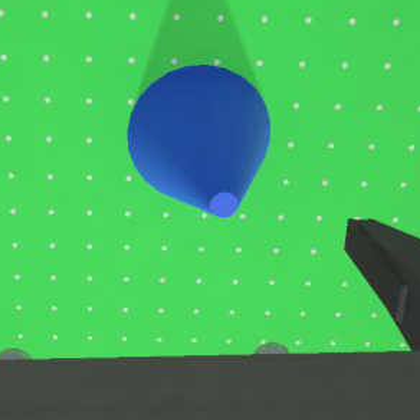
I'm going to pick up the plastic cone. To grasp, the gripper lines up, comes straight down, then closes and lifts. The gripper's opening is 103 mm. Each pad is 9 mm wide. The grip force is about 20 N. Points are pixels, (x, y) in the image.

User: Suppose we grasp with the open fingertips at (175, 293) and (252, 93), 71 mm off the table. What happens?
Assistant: It's held firmly, and lifts cleanly.
